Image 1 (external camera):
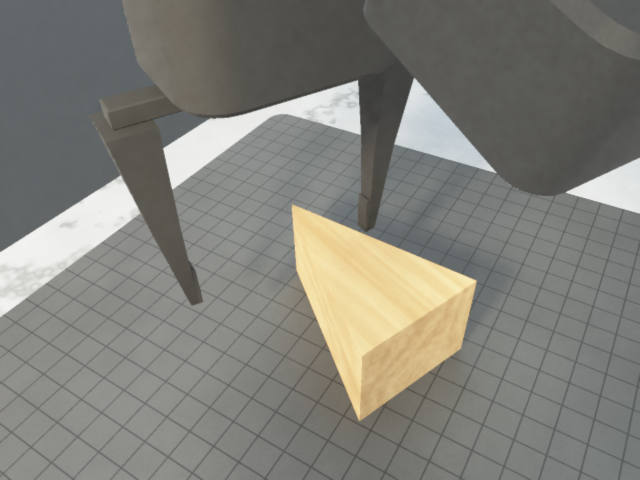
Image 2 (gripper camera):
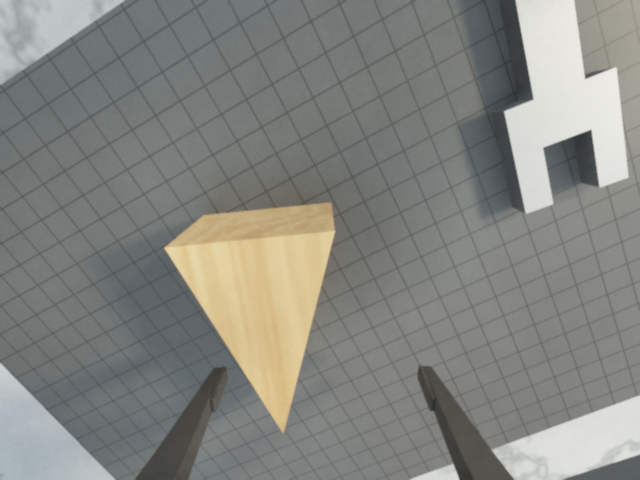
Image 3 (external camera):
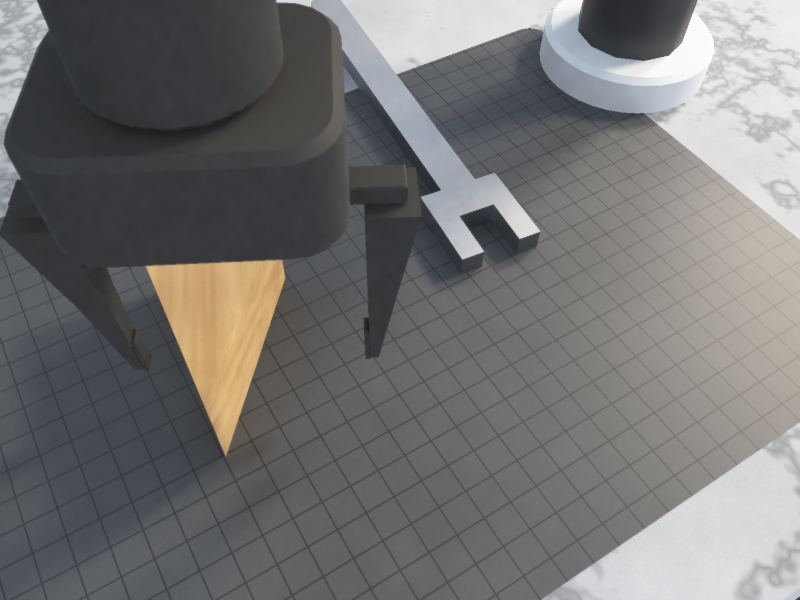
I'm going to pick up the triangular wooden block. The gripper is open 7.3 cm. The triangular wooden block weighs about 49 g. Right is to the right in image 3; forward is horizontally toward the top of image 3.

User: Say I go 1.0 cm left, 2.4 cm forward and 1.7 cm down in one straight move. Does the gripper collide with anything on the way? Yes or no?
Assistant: No
